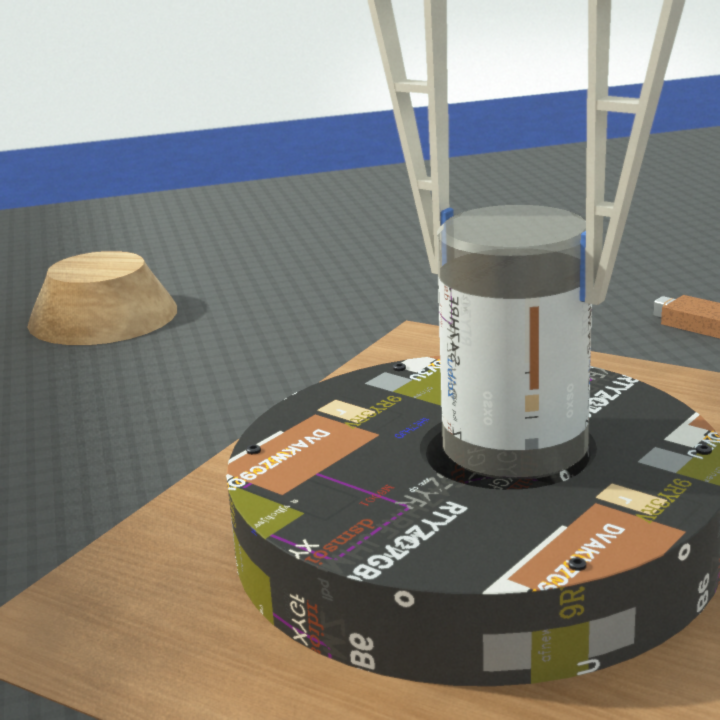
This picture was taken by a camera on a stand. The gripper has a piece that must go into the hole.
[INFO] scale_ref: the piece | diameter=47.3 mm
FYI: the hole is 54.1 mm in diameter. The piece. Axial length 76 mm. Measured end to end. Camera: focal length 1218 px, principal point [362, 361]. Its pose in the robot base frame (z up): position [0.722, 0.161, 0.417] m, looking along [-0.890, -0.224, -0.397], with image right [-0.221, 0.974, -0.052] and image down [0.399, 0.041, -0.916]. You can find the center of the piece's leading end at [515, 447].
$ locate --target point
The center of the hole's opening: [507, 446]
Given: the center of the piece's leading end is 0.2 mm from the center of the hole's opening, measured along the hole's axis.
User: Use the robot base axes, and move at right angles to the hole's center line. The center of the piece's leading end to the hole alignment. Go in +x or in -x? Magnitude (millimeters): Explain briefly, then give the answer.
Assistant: Move right ≈ -2.4 mm, along [-0.11, 0.99, 0.00]
Move away from the camera ≈ 1.5 mm, along [-0.99, -0.11, 0.00]
x: -2.4 × -0.11 + 1.5 × -0.99 = -1.2 mm
Final answer: -x, 1.2 mm
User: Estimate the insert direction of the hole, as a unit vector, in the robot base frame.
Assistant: [0.00, 0.00, -1.00]
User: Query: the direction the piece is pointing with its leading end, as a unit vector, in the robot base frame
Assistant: [0.00, 0.00, -1.00]
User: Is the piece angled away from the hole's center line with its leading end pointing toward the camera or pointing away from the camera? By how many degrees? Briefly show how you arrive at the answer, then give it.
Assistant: If it were straight, the piece would be seen about 62° from end-on
It's seen about 63° from end-on
Its rear end leans 63 - 62 = 1° away from the camera, so its leading end points toward the camera
Final answer: Toward, 1°
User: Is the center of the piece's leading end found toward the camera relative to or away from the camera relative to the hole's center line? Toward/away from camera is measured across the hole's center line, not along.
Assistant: Toward
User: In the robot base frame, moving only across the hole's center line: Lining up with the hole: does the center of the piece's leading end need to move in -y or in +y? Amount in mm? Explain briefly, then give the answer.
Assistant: Move right ≈ -2.4 mm, along [-0.11, 0.99, 0.00]
Move away from the camera ≈ 1.5 mm, along [-0.99, -0.11, 0.00]
y: -2.4 × 0.99 + 1.5 × -0.11 = -2.5 mm
Final answer: -y, 2.5 mm
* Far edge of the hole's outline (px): [507, 410]
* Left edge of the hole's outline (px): [426, 445]
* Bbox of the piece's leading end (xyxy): [449, 419, 581, 479]
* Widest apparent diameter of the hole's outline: 164 px
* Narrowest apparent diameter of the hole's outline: 76 px
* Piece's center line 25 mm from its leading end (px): [514, 378]
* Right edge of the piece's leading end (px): [581, 448]
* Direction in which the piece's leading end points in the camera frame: [0.05, 0.92, 0.39]
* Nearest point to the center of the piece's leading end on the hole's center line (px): [507, 445]
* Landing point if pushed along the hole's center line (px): [515, 448]
